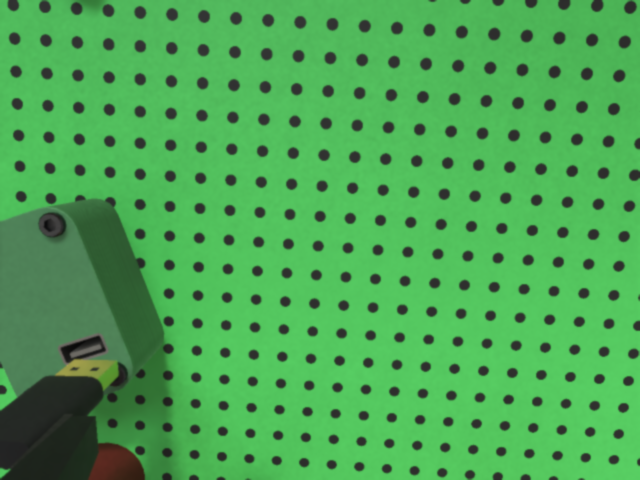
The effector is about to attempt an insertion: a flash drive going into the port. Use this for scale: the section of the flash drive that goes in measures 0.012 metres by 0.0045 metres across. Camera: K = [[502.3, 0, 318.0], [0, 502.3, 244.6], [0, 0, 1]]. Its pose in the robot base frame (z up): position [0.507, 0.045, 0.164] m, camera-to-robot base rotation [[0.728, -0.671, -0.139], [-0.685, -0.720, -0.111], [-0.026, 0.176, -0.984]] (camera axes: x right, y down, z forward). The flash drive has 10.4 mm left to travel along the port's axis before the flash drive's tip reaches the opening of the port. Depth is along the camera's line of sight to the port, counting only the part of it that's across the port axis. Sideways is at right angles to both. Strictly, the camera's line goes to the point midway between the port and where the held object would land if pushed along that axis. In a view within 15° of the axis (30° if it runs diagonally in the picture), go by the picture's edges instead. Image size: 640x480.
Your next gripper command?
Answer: Swing the flash drive's rear end 2.7° closer to the camera, pivoting on its tip. Turn it 17.8° counterclockwise, as seen from its rear end. Move the flash drive 6.2 mm up in the image and 6.2 mm farther from the camera. Then slide it straight in.
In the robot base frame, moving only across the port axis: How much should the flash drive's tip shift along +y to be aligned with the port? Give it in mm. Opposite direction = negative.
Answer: 6.6
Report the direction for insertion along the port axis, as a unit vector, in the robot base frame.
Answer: [0.00, 0.00, -1.00]
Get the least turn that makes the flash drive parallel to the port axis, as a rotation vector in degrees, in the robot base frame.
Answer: [0, 3, 0]
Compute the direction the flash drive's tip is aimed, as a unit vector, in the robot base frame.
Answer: [0.05, 0.00, -1.00]
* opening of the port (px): (83, 349)
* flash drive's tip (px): (96, 367)
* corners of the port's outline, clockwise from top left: (59, 347), (99, 334), (106, 351), (66, 363)
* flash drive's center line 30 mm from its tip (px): (26, 430)
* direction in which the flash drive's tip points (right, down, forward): [0.06, -0.20, 0.98]
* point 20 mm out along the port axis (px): (44, 379)
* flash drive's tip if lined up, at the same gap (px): (64, 364)
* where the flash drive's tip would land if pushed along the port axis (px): (113, 352)
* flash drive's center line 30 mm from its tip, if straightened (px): (30, 427)
